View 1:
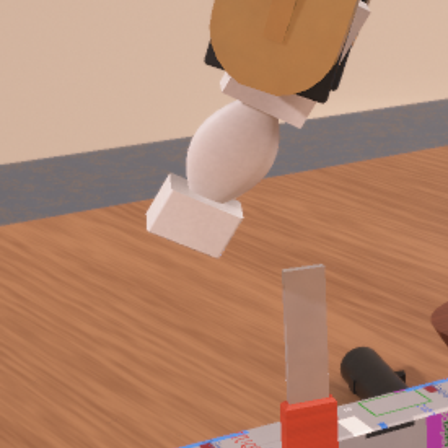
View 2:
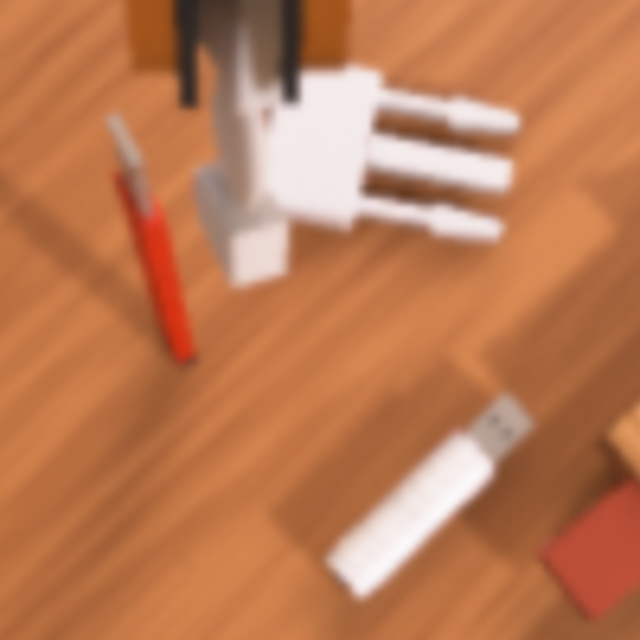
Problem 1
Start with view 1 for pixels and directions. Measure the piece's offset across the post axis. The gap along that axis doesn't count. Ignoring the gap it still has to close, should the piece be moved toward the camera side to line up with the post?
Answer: No
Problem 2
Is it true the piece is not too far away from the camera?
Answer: Yes
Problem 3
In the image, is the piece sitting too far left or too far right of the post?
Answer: Left
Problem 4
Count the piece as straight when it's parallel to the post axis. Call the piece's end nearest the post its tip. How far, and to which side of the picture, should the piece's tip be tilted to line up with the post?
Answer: 30° to the right
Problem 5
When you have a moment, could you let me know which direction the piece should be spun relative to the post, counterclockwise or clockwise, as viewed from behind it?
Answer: Counterclockwise
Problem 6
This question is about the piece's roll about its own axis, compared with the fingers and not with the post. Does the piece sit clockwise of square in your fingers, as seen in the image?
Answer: No
